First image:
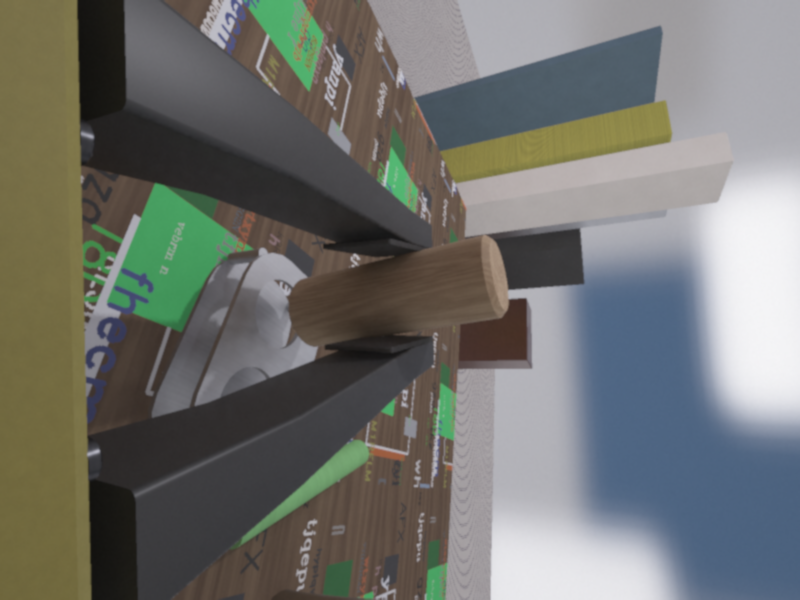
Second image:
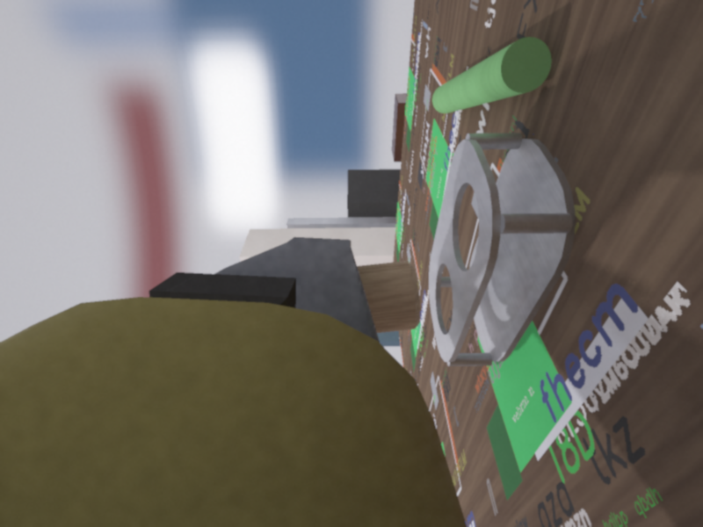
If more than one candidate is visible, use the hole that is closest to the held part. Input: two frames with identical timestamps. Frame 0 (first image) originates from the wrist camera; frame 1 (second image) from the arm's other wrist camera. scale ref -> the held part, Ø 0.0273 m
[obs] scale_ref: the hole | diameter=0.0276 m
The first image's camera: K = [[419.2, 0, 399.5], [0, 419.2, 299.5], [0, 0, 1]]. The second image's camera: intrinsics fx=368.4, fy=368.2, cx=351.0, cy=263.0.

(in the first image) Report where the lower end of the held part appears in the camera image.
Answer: (308, 313)
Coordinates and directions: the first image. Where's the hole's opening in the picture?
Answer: (280, 313)
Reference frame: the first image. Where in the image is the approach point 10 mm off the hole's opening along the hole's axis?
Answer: (301, 312)
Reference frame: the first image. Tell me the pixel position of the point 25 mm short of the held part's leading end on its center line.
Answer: (362, 302)
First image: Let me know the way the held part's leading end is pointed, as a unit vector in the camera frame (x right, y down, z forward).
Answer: [-0.90, 0.17, 0.40]
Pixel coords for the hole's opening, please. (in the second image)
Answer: (443, 298)
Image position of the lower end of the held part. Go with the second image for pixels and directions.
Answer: (415, 294)
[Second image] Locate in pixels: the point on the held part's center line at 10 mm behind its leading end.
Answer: (390, 296)
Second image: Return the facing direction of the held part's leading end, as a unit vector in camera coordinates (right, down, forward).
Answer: [0.99, -0.11, -0.04]
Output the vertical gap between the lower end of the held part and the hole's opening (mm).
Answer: 10
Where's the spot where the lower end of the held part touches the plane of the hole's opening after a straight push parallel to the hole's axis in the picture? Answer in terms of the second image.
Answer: (441, 294)
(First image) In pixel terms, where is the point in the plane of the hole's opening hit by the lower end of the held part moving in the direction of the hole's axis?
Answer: (287, 314)
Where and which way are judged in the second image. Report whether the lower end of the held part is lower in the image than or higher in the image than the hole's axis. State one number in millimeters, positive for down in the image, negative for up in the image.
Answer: -2
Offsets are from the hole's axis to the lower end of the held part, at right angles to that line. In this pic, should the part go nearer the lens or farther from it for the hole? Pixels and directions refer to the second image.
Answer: Nearer
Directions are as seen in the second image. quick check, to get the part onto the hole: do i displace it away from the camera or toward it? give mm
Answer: toward the camera, 4 mm
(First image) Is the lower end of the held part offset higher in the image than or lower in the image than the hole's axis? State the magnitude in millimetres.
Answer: 0 mm
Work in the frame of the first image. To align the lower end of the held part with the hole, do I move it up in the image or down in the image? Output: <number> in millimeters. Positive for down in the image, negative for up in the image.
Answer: 0
